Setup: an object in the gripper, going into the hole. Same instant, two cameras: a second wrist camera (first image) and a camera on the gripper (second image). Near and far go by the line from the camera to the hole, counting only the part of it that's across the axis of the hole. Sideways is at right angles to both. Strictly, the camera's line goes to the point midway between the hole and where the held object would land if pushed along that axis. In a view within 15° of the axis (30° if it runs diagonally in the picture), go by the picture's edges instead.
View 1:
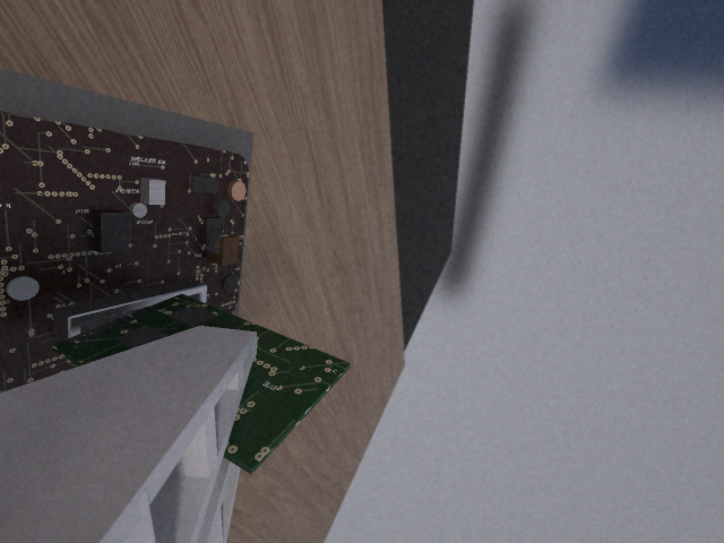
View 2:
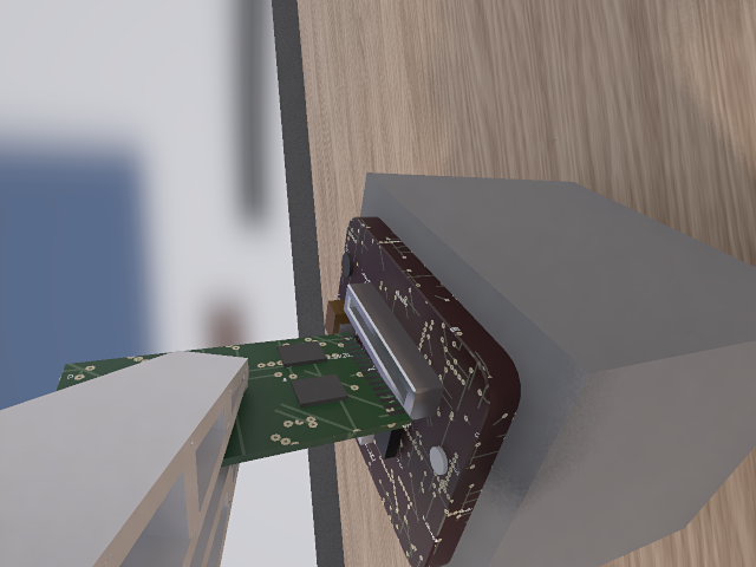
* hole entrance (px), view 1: (150, 311)
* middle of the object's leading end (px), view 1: (126, 317)
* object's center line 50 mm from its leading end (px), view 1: (268, 387)
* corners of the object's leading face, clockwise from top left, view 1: (51, 344), (181, 293), (181, 297), (53, 350)
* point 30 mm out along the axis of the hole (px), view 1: (223, 345)
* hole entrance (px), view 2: (372, 343)
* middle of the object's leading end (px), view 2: (376, 372)
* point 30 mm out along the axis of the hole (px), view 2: (243, 360)
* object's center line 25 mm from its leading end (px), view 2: (263, 389)
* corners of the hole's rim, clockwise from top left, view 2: (349, 297), (406, 392), (403, 402), (347, 307)
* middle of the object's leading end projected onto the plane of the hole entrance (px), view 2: (385, 371)
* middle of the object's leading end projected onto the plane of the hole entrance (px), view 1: (121, 315)
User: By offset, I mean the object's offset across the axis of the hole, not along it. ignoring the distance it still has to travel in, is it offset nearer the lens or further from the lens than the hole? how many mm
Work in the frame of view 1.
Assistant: nearer the lens, 7.3 mm
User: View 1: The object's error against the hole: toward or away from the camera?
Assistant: Toward
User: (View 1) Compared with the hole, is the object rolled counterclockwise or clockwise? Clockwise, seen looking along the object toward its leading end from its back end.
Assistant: counterclockwise
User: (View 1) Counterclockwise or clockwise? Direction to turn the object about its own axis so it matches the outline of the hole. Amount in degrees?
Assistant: clockwise, 8°
